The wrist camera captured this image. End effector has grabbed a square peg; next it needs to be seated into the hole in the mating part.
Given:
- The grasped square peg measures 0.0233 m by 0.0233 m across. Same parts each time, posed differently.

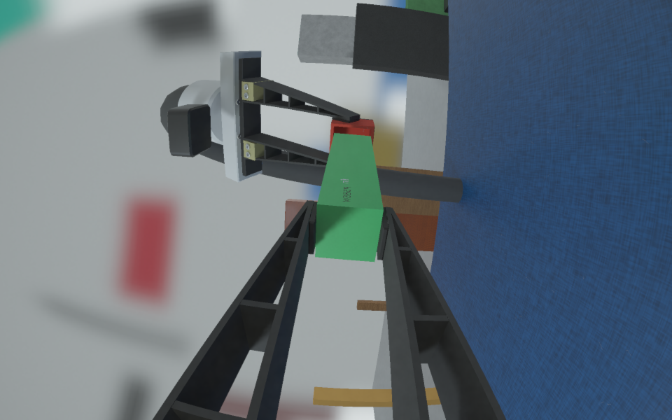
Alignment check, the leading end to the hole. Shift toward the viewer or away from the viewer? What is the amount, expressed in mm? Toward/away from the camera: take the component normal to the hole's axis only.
Away, 2.0 mm
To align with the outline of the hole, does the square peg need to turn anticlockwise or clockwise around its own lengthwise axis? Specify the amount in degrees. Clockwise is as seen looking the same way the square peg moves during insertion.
0°
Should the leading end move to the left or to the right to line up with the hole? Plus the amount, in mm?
Left, 0.1 mm

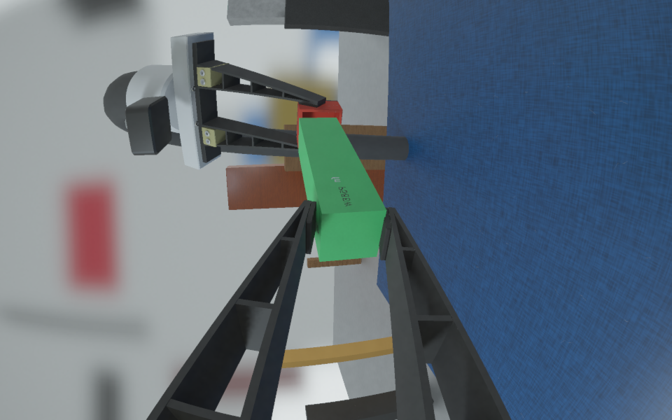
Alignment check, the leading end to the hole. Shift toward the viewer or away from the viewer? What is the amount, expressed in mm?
Away, 8.8 mm
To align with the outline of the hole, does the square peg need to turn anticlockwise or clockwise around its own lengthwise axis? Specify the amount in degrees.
Clockwise, 1°
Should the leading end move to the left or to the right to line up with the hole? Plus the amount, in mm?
Right, 2.9 mm

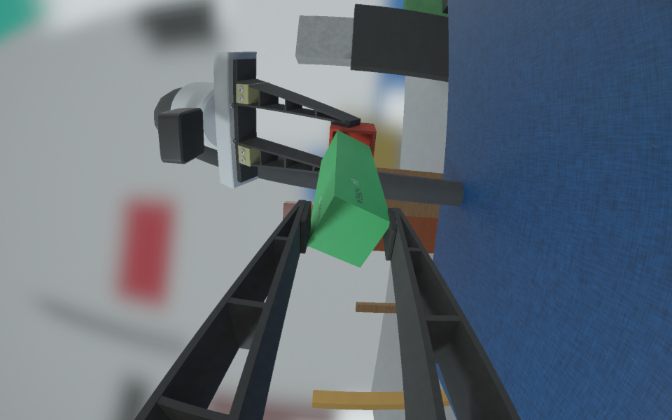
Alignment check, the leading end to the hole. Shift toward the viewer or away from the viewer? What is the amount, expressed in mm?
Away, 0.8 mm
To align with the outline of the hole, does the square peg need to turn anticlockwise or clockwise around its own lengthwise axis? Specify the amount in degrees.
Anticlockwise, 23°
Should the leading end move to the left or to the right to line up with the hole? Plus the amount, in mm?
Right, 3.9 mm

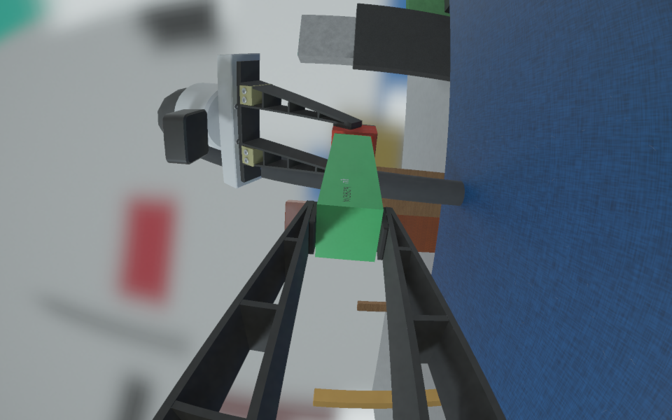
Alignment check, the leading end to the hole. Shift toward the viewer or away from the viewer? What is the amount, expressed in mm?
Away, 4.3 mm
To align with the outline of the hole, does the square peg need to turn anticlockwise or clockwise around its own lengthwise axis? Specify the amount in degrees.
0°
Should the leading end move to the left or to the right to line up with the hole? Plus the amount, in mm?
Right, 1.3 mm

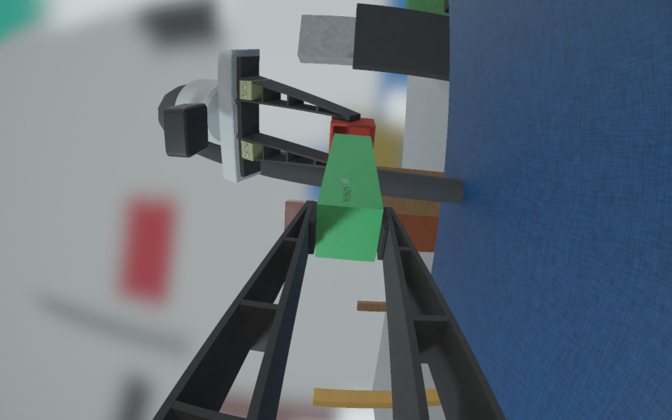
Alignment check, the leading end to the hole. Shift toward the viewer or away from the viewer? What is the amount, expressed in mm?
0.0 mm
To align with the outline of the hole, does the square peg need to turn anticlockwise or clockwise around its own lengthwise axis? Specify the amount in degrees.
0°
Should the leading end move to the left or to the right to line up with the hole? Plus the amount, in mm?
0.0 mm

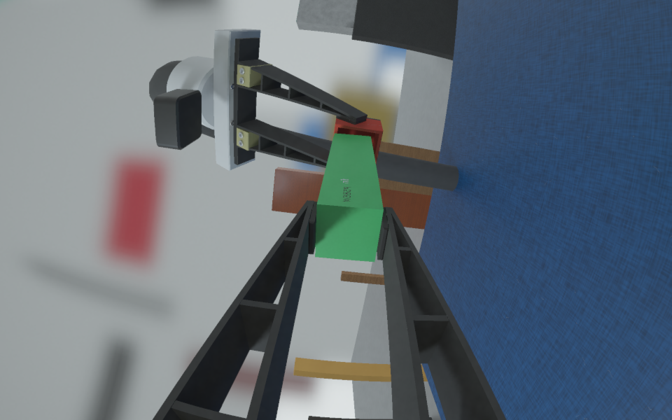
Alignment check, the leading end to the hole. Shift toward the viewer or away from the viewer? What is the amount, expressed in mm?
Toward, 1.4 mm
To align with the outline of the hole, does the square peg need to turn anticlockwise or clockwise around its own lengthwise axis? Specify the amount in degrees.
Clockwise, 4°
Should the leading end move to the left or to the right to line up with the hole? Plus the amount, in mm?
Right, 2.8 mm

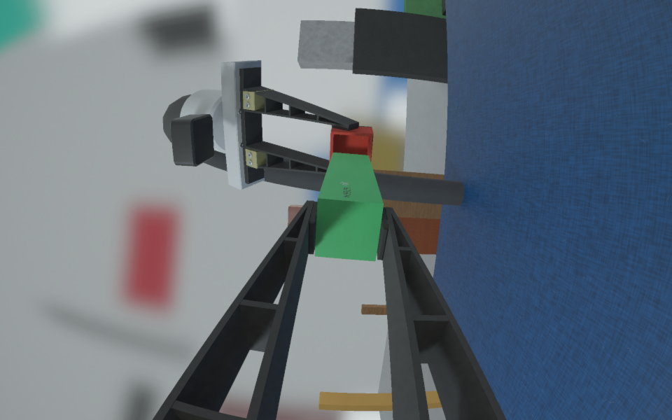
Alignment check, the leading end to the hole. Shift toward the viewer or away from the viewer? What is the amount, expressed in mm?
Toward, 5.0 mm
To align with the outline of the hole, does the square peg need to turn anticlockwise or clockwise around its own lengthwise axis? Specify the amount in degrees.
Anticlockwise, 1°
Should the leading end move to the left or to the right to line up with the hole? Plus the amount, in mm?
Right, 0.5 mm

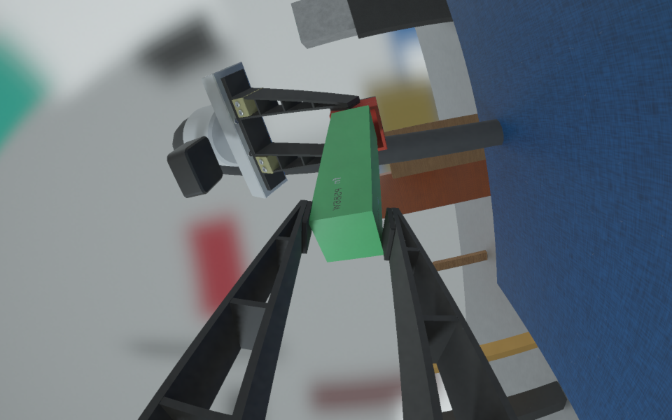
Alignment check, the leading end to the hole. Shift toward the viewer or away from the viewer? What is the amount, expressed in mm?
Away, 5.4 mm
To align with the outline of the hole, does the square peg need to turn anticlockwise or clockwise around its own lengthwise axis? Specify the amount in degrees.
0°
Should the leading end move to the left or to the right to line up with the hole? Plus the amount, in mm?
Right, 2.8 mm
